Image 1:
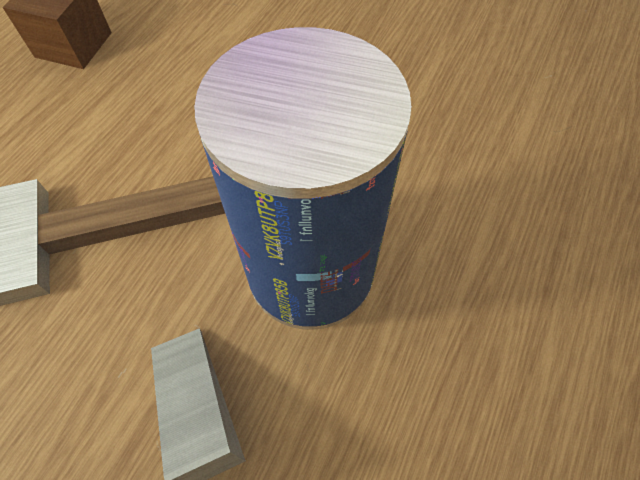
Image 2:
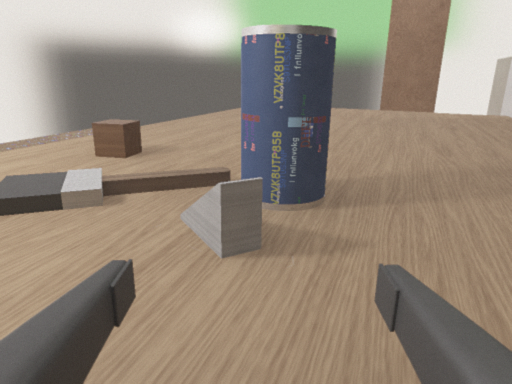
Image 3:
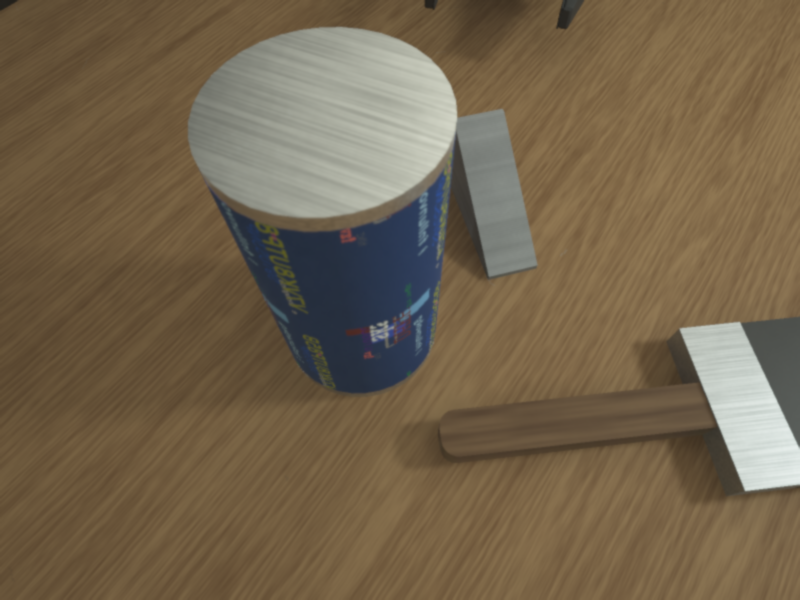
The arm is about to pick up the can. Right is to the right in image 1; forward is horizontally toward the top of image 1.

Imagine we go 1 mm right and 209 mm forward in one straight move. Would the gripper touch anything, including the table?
Yes.
